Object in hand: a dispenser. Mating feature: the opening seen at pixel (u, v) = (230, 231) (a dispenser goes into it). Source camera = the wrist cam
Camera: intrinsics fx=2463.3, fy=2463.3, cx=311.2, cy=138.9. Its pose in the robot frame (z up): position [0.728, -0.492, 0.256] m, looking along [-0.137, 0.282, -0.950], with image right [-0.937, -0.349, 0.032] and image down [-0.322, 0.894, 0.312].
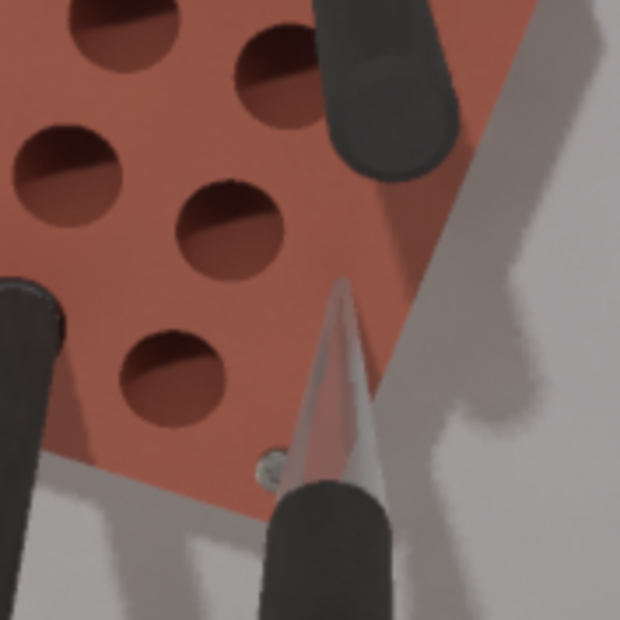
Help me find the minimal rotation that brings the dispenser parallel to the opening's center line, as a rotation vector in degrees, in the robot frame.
[-2, -5, 0]
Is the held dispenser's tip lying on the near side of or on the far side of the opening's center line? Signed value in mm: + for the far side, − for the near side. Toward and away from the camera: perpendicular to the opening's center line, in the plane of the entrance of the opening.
6
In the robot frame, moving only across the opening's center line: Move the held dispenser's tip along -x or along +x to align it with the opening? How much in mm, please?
11 mm +x
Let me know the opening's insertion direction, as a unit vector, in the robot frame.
[0.00, 0.00, -1.00]
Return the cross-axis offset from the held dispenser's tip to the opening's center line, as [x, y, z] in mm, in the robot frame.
[10.9, -1.4, 0.0]
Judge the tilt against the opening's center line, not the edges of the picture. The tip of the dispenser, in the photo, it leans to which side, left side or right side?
right
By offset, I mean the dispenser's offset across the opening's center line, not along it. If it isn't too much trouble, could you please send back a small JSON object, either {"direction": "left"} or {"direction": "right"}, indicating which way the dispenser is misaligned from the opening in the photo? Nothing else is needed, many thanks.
{"direction": "right"}
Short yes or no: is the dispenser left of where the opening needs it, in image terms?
No
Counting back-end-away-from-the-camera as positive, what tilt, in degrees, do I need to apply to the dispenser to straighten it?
4 degrees
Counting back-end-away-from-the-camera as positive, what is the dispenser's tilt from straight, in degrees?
-4 degrees
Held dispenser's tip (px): (341, 285)
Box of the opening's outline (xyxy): [175, 179, 284, 282]
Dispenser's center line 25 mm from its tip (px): (336, 383)
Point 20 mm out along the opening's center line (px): (230, 319)
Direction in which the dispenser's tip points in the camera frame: [0.03, -0.25, 0.97]
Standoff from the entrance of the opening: 0 mm
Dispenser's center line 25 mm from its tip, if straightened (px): (355, 404)
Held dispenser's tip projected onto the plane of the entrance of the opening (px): (341, 284)
